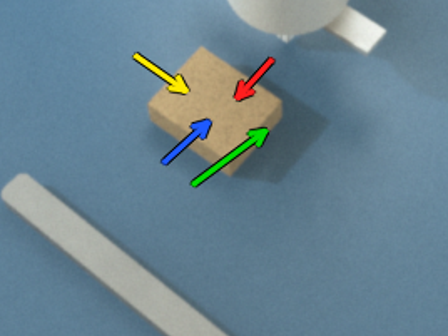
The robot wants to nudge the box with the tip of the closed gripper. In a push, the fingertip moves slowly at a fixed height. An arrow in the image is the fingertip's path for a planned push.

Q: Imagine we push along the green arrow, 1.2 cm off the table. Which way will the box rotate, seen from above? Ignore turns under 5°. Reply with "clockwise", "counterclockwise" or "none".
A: counterclockwise
